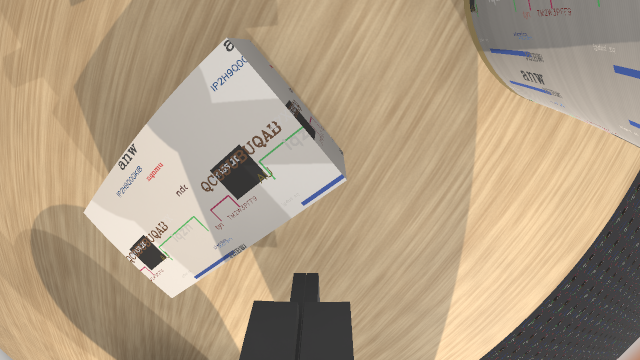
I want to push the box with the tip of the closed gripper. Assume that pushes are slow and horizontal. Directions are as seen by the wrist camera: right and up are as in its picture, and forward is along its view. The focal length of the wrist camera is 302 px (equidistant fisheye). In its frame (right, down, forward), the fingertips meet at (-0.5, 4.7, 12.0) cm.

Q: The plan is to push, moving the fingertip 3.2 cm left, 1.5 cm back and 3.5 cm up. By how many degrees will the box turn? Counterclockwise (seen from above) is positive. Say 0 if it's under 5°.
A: 0
